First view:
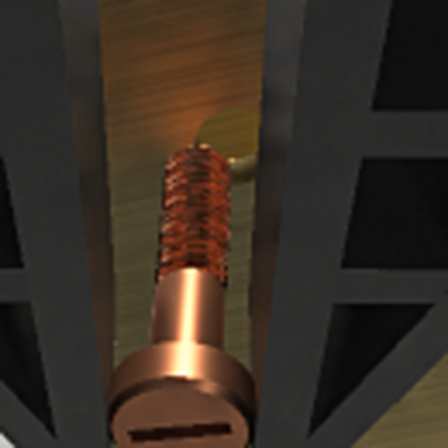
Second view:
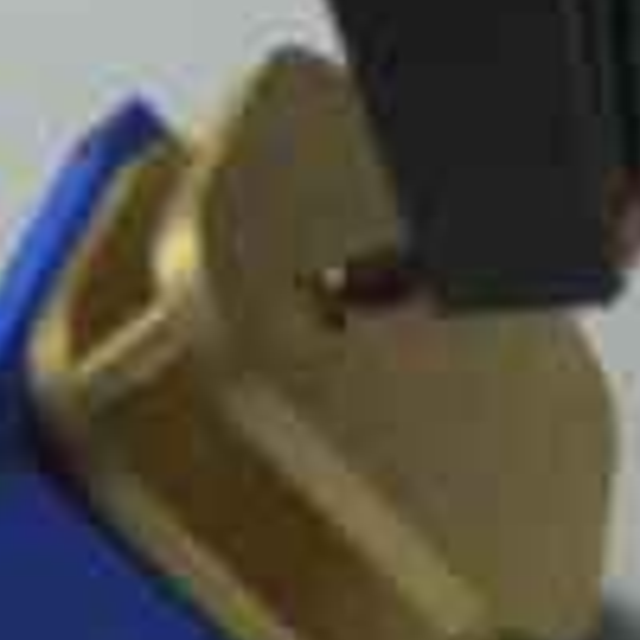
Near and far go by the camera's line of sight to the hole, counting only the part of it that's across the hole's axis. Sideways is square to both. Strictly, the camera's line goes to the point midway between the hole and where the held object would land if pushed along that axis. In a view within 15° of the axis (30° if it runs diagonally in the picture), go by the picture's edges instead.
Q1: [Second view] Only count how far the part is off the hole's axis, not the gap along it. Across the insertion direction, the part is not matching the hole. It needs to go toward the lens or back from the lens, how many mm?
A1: Back from the lens, 2.7 mm.
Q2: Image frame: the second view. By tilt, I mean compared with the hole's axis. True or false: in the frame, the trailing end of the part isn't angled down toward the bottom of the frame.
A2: False
